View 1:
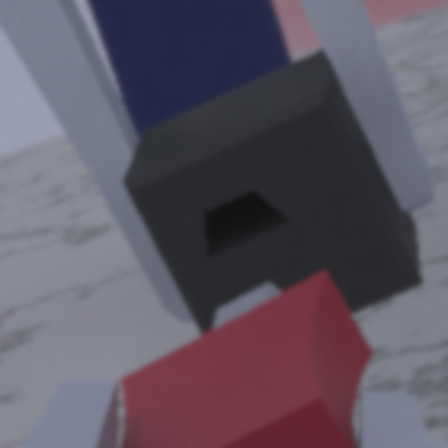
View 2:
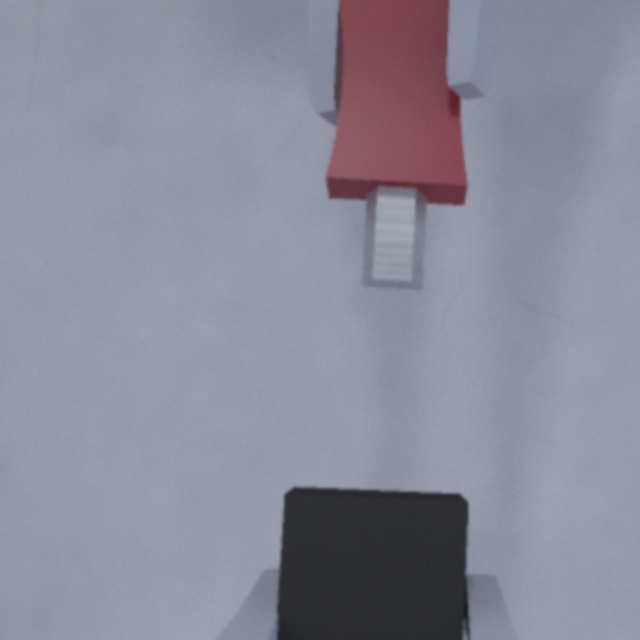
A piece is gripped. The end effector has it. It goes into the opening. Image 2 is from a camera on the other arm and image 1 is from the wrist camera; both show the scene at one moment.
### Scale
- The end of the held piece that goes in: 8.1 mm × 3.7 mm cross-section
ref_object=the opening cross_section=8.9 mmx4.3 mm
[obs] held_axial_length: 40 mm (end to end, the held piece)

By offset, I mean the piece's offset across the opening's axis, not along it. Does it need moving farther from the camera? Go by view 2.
No.
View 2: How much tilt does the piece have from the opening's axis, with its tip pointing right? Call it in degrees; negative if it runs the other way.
0
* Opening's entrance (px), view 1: (238, 220)
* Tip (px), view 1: (254, 313)
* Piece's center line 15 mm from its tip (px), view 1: (245, 376)
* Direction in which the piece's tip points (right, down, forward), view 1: [0.00, -0.28, 0.96]
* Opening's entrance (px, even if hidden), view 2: (399, 496)
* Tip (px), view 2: (392, 284)
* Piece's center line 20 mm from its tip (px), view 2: (399, 138)
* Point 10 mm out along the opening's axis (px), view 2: (403, 418)
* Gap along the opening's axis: 27.8 mm
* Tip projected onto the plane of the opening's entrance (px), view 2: (381, 496)
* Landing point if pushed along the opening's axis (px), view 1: (267, 220)
